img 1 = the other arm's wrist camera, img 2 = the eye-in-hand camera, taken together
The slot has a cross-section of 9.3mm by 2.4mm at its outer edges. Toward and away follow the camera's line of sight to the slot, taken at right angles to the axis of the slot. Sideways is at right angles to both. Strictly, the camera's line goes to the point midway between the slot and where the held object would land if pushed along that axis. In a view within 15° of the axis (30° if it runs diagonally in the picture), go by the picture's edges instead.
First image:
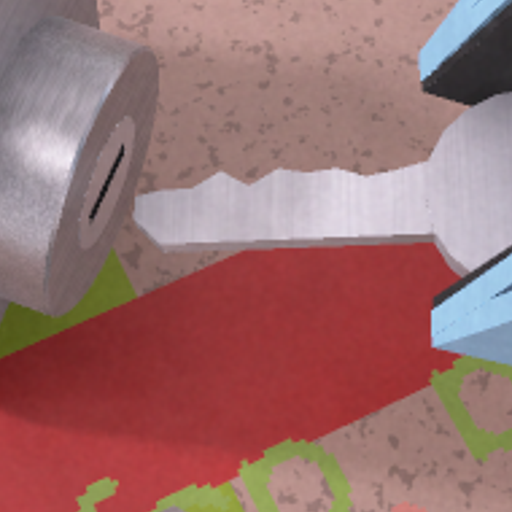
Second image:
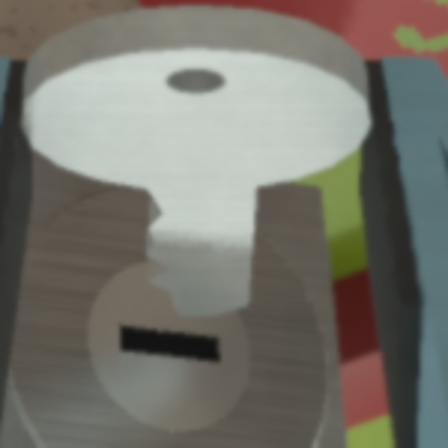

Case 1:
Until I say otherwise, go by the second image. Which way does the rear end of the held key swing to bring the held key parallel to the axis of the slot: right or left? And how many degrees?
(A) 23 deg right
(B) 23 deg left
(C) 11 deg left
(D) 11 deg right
D
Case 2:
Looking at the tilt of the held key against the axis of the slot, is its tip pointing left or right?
right
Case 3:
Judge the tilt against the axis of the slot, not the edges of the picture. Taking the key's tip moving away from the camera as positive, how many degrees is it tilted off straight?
19°
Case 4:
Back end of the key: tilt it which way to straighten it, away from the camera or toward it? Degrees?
Away from the camera, 19°
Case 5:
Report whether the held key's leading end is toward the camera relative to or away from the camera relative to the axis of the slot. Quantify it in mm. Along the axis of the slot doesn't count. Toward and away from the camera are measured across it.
2.2 mm away
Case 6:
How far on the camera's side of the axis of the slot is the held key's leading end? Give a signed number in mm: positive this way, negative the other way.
-2.2
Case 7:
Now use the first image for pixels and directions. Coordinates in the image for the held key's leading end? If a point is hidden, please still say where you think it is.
(136, 212)
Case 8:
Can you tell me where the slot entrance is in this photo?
(106, 183)
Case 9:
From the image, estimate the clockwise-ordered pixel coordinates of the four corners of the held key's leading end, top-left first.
(135, 196), (138, 205), (137, 227), (133, 218)
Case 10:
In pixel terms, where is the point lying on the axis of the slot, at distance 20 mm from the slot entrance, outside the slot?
(284, 245)
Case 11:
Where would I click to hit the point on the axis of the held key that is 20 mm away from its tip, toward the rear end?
(324, 203)
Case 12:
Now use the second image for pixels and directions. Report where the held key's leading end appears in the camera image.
(195, 304)
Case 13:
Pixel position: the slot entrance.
(169, 344)
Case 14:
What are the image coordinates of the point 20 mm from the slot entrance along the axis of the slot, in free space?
(250, 232)
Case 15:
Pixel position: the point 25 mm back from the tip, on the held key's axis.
(195, 197)
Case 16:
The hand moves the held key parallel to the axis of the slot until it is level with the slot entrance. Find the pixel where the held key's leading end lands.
(181, 324)
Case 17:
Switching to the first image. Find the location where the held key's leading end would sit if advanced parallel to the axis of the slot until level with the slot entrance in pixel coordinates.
(103, 200)
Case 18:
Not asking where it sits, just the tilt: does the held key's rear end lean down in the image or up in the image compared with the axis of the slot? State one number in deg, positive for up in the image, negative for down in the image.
21
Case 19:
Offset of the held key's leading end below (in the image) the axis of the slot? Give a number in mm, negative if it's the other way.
1.8
